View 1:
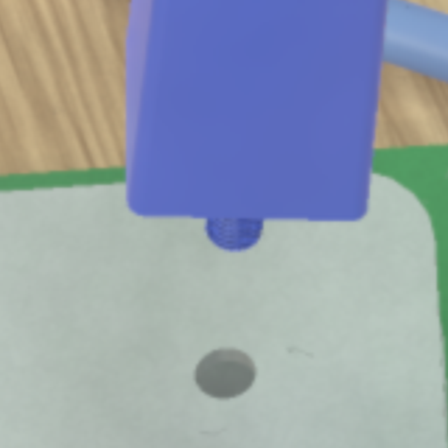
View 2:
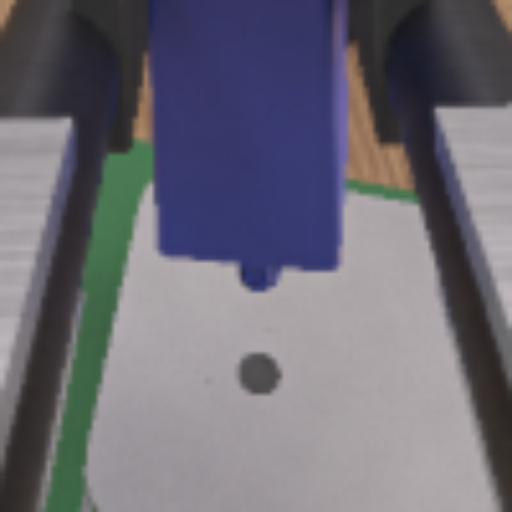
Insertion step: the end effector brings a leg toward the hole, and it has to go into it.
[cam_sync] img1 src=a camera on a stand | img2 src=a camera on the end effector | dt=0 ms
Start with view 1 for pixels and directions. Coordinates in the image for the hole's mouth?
[225, 373]

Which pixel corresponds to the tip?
[233, 229]

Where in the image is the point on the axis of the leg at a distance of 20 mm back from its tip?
[247, 109]

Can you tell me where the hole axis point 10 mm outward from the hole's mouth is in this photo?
[216, 318]

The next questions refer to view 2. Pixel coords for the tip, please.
[259, 274]

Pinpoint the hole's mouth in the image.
[258, 373]

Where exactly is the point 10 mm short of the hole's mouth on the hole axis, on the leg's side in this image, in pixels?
[267, 336]

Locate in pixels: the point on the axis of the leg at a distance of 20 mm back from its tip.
[256, 178]

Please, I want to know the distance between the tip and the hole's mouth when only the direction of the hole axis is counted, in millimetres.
25.0 mm

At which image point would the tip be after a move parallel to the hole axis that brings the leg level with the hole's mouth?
[237, 370]

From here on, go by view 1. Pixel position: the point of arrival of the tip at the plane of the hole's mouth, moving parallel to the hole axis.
[255, 370]

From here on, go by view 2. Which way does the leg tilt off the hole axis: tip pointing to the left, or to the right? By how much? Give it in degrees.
right, 9 deg

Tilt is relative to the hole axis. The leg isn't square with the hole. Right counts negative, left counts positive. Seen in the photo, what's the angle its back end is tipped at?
9°

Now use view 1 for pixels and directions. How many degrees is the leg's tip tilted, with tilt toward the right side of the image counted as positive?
-9°
